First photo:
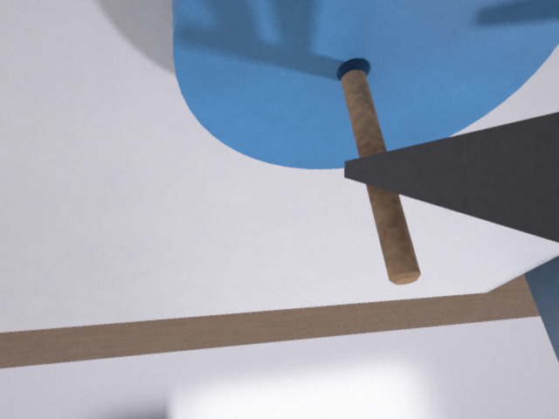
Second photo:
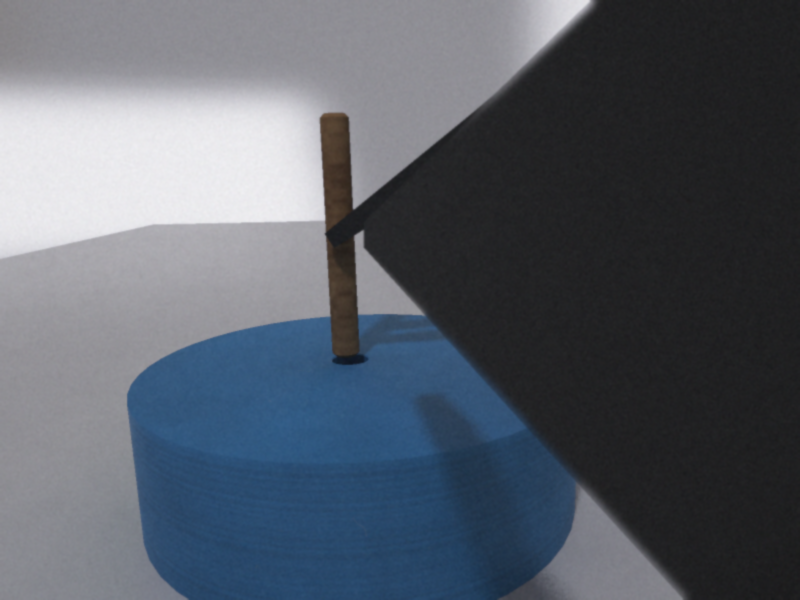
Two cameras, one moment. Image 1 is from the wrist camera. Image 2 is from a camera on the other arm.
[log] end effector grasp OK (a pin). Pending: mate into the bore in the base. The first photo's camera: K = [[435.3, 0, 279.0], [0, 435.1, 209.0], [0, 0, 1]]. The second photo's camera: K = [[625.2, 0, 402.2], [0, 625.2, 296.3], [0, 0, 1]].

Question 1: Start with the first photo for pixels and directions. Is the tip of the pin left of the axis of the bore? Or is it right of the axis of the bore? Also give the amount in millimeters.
left, 1 mm
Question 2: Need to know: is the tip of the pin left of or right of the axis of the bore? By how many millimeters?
left, 1 mm
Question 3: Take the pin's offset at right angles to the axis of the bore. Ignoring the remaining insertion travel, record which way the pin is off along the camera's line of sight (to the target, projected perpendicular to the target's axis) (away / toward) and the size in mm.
Away, 1 mm
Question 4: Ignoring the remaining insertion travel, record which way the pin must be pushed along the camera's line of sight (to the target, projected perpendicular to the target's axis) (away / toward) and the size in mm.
Toward, 1 mm
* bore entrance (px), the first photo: (353, 71)
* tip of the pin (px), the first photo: (352, 76)
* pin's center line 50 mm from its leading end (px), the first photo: (382, 191)
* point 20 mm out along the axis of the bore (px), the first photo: (364, 113)
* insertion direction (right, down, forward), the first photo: [-0.12, -0.89, 0.45]
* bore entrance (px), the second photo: (350, 358)
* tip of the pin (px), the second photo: (346, 355)
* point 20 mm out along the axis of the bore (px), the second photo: (347, 302)
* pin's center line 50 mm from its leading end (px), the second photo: (338, 209)
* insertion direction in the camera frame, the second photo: [0.02, 0.98, 0.21]
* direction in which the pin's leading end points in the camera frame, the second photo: [0.03, 0.98, 0.21]
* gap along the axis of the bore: 1 mm
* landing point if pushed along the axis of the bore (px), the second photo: (346, 358)
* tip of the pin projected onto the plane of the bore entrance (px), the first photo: (352, 73)
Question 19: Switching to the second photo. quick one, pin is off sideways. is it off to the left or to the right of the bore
to the left
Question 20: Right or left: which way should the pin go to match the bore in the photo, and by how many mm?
Right, 1 mm
